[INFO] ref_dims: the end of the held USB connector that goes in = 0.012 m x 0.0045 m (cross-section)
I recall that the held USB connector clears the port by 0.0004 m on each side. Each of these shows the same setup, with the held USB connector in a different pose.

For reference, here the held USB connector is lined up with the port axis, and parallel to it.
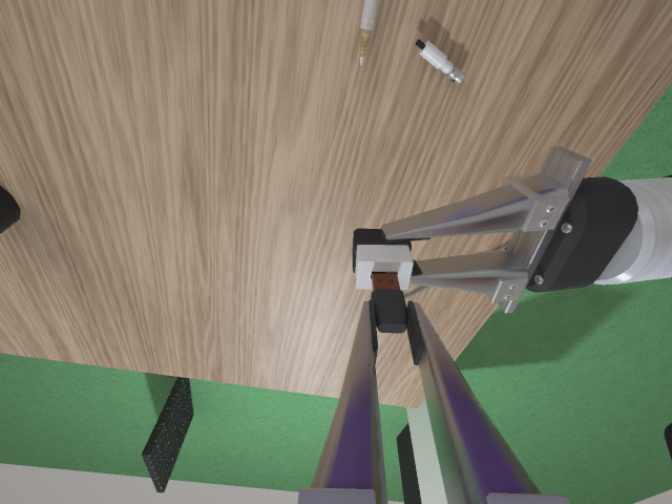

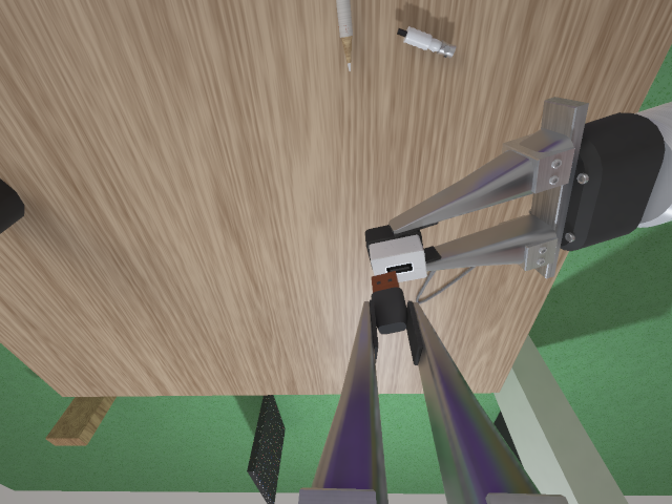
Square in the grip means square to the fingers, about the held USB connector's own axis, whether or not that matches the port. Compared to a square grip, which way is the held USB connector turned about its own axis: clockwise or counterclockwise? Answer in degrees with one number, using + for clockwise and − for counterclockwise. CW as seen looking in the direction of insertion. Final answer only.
-20

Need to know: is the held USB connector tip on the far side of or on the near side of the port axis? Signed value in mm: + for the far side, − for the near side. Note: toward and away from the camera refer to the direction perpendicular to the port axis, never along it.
-2.8
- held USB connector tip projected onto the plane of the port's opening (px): (382, 267)

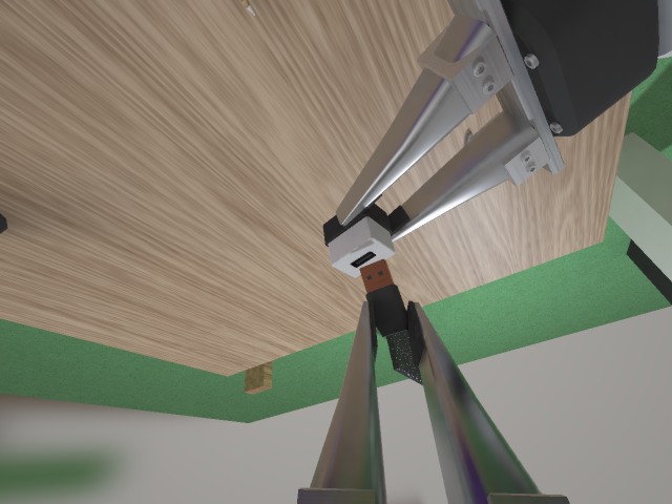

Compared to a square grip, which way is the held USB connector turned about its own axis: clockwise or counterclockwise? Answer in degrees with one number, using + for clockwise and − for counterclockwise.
-25

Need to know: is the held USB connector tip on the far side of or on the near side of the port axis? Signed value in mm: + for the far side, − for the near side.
-2.7
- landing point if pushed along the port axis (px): (370, 254)

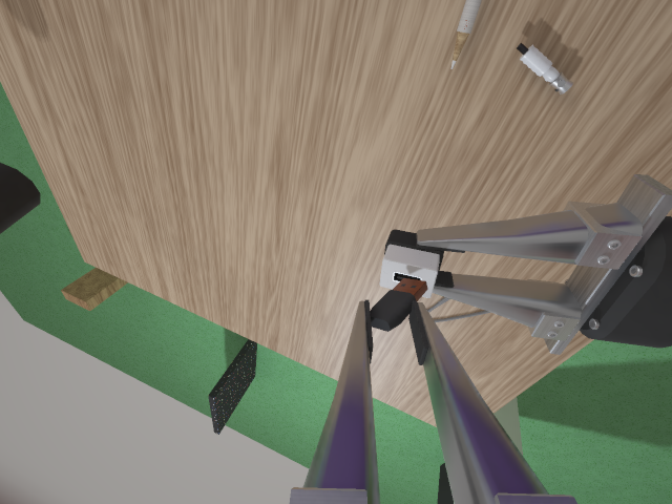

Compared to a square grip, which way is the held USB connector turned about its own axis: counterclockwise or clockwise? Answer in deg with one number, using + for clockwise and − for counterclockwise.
-23

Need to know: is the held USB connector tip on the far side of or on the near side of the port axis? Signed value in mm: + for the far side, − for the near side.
-2.8
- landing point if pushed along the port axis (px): (417, 277)

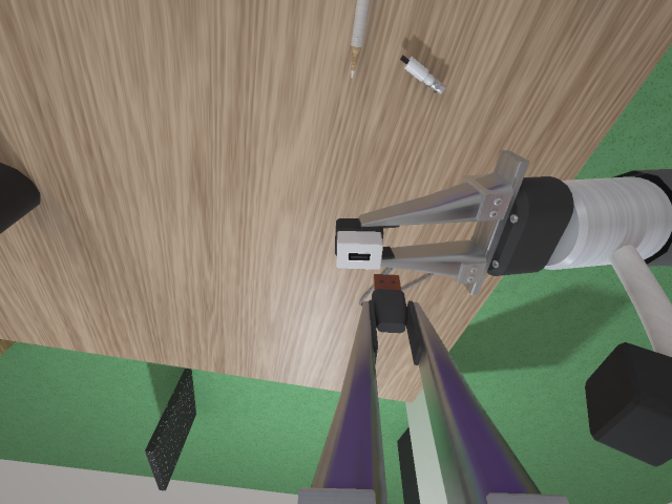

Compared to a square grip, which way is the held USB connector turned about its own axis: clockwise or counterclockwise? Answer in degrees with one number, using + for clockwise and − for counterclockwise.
0

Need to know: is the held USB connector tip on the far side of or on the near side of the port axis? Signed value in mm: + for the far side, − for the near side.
-8.0
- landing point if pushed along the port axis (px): (381, 243)

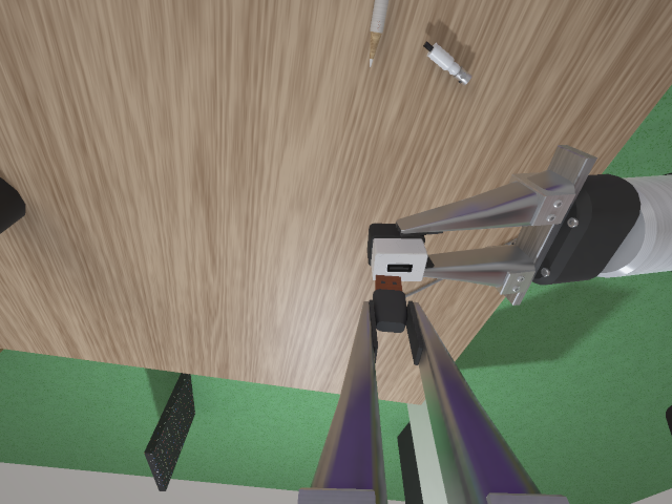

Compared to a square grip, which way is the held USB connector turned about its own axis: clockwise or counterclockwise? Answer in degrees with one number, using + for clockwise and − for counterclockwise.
0

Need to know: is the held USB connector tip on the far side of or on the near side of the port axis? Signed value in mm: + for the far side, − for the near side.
-2.5
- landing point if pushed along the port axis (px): (385, 266)
